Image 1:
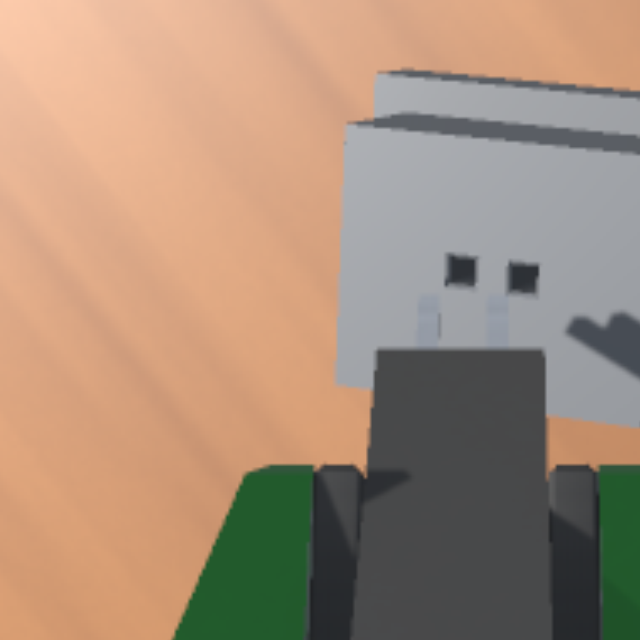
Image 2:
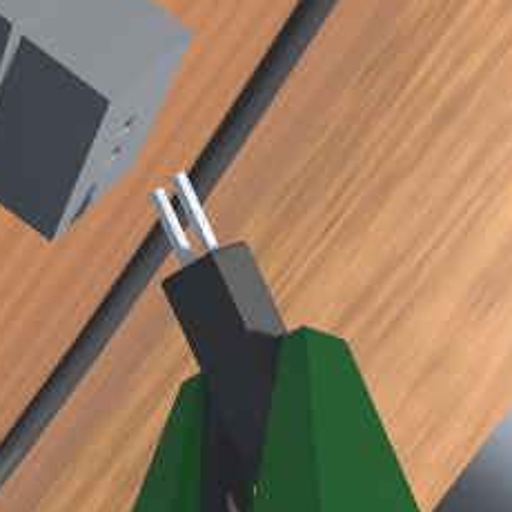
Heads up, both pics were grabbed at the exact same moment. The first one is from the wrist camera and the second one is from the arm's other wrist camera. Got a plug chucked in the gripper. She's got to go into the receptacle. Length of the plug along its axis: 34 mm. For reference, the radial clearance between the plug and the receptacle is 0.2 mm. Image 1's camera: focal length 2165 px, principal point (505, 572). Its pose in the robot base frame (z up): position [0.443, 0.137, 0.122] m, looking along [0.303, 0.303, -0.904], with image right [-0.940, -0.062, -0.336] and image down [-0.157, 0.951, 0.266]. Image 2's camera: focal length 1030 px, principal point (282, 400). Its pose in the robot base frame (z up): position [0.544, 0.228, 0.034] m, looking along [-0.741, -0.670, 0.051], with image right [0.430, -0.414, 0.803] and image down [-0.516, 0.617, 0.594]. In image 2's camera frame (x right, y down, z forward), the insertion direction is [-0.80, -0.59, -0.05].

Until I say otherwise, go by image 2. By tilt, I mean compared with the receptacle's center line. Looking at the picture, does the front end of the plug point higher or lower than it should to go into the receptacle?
higher
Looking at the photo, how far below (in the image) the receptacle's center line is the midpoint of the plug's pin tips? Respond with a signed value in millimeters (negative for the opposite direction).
0.8
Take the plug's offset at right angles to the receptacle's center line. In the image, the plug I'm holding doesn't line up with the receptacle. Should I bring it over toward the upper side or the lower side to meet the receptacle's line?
upper
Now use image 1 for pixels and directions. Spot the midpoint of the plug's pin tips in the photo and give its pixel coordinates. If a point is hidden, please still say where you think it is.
(463, 304)
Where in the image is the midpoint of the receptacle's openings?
(492, 275)
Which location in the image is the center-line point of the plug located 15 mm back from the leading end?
(458, 473)
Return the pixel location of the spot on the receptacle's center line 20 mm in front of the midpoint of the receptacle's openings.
(341, 338)
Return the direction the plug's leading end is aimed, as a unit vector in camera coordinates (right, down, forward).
[0.00, -0.61, 0.79]
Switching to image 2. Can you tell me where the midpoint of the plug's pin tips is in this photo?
(166, 183)
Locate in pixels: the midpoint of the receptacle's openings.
(121, 139)
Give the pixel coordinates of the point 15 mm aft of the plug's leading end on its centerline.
(235, 333)
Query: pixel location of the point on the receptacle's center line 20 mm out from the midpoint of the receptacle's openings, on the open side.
(299, 272)
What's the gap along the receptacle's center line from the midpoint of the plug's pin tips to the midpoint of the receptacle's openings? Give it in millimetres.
5.5 mm
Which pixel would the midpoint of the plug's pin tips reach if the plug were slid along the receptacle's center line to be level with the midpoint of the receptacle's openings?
(116, 146)
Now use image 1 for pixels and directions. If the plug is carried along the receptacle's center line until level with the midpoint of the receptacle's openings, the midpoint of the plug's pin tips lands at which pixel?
(500, 288)
